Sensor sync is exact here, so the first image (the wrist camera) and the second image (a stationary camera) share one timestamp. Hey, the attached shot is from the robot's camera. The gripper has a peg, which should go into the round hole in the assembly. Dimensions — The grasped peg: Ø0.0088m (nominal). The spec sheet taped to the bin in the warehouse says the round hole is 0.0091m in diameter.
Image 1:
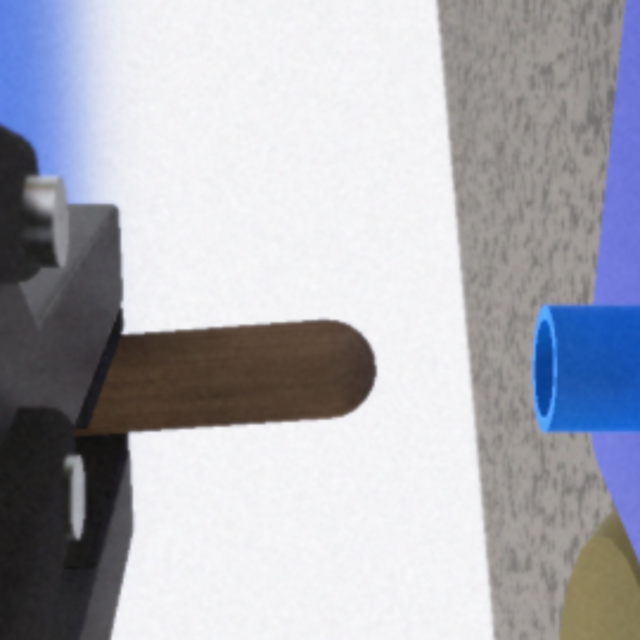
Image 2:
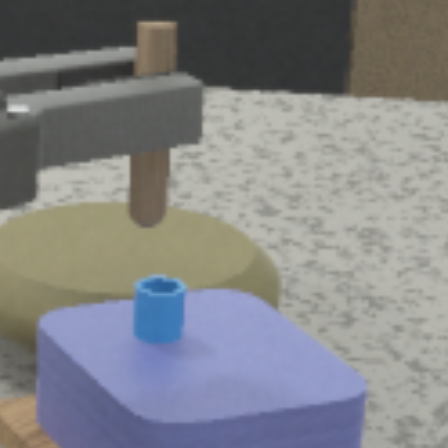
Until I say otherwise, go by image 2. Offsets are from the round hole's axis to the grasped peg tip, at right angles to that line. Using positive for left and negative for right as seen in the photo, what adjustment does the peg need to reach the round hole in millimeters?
-3.9 mm

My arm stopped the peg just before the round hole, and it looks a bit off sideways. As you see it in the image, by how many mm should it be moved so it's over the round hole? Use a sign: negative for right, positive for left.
-3.9 mm

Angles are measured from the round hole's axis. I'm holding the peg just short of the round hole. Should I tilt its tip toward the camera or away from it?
Away from the camera.

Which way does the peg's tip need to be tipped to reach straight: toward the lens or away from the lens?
Away from the lens, by 7°.

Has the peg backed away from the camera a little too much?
No

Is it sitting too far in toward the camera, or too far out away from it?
Too far in toward the camera

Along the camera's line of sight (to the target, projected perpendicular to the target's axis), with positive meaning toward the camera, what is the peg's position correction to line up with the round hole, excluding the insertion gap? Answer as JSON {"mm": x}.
{"mm": -5.1}
